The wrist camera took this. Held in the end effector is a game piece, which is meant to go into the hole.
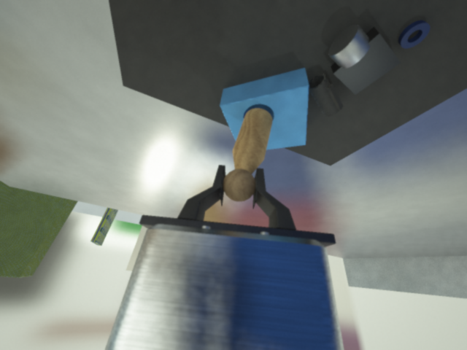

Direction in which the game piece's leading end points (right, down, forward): [0.27, -0.82, 0.51]

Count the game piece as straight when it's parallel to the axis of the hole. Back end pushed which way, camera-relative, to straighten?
Away from the camera.

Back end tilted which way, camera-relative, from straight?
Toward the camera.
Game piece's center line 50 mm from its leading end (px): (247, 159)
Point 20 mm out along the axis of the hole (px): (258, 131)
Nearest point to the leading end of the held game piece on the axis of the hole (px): (258, 120)
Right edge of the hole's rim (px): (274, 117)
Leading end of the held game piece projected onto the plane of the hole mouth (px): (258, 117)
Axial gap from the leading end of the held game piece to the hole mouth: 4.1 mm
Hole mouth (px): (258, 117)

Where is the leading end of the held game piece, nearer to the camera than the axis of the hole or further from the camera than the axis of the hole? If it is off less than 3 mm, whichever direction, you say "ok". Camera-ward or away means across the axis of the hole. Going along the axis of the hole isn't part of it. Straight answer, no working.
ok
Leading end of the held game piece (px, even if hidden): (258, 120)
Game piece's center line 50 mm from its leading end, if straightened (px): (257, 161)
